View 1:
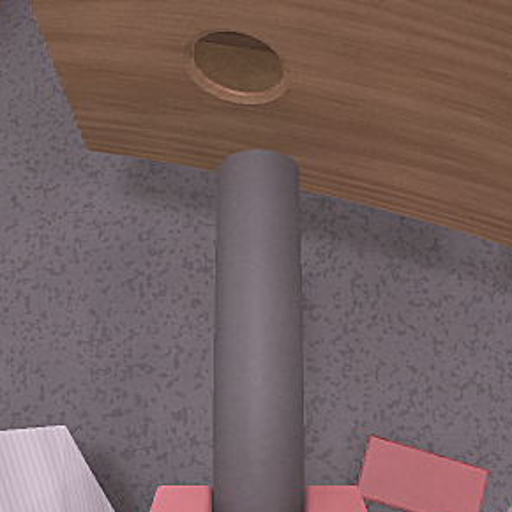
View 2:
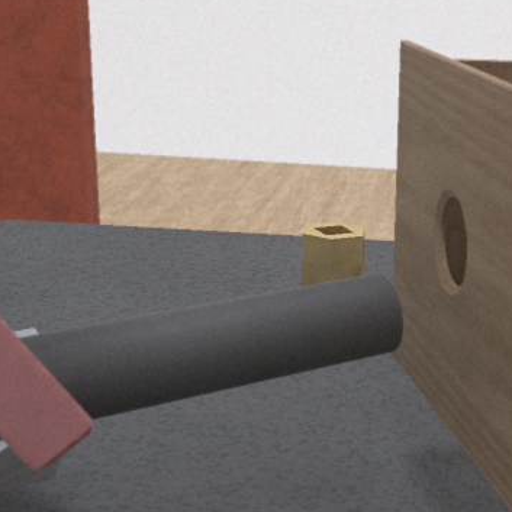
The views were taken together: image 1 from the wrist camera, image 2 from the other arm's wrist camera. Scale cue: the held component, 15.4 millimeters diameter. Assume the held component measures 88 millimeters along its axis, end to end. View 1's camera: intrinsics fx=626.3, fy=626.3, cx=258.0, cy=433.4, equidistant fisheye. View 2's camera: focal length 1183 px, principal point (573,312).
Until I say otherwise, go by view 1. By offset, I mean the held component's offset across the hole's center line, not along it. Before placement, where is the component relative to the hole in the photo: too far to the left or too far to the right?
It's too far to the right.

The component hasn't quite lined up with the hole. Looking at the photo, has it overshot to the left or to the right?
It has overshot to the right.

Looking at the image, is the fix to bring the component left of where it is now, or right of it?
The fix is to bring it left.

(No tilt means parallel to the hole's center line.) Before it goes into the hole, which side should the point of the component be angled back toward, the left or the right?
It should be angled back toward the right.

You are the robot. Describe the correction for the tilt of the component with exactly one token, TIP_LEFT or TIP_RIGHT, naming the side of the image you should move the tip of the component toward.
TIP_RIGHT

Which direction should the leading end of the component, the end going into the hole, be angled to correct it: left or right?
right

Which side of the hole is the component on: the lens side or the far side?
the far side
